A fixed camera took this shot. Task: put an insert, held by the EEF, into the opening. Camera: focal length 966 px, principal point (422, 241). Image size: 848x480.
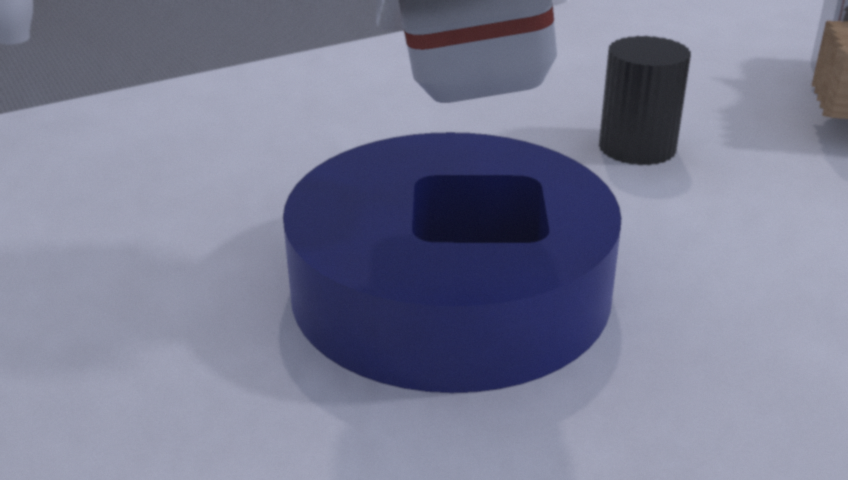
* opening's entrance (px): (479, 207)
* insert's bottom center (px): (484, 73)
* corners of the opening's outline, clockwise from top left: (414, 174), (540, 175), (551, 243), (411, 242)
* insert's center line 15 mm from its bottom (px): (475, 6)
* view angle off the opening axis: 59°
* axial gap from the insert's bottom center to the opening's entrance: 33.1 mm
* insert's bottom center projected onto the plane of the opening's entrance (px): (480, 205)
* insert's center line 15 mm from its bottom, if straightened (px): (486, 5)
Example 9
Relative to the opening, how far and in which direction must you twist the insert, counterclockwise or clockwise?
Twist it 3° clockwise.
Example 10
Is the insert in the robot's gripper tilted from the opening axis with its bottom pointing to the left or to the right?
right
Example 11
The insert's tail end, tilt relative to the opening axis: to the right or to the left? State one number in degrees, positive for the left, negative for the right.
9
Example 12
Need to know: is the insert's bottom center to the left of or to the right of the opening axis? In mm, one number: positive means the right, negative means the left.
0.4
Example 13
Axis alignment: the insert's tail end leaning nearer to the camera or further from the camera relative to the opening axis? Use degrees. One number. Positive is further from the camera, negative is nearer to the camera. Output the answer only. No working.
-2
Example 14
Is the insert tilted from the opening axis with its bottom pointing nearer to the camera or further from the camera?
further
